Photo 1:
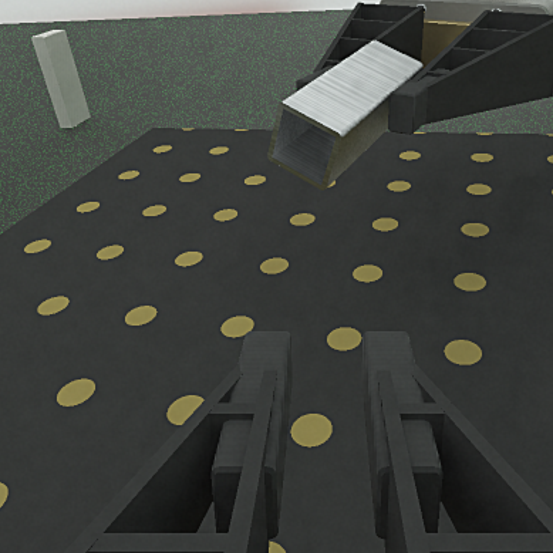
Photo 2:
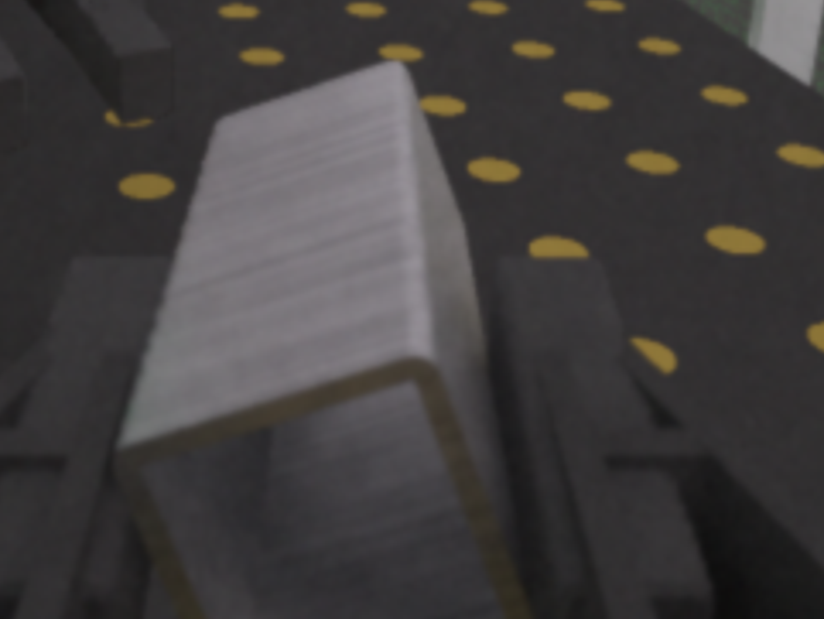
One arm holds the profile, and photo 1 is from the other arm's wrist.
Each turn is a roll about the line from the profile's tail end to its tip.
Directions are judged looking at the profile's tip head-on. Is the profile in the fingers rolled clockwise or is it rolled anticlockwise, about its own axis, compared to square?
clockwise
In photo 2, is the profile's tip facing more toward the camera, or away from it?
away
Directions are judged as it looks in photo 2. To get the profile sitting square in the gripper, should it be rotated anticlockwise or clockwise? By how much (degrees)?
clockwise, 20 degrees
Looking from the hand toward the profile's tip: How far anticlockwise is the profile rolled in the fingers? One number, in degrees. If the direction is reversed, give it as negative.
20
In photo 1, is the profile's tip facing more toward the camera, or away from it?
toward
